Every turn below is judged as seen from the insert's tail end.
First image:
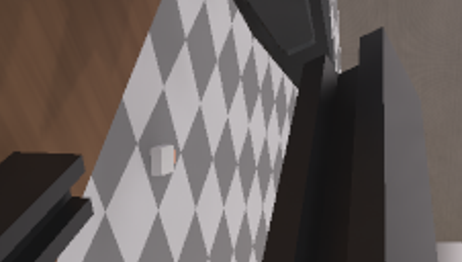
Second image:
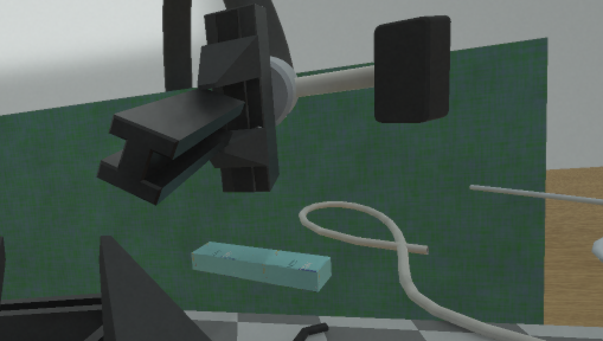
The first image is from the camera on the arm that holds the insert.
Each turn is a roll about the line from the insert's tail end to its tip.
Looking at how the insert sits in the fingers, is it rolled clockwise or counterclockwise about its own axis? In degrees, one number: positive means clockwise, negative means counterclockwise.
-27
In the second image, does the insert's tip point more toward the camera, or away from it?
Toward
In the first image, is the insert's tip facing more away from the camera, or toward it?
Away
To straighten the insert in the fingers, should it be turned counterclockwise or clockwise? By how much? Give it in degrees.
Clockwise, 27°
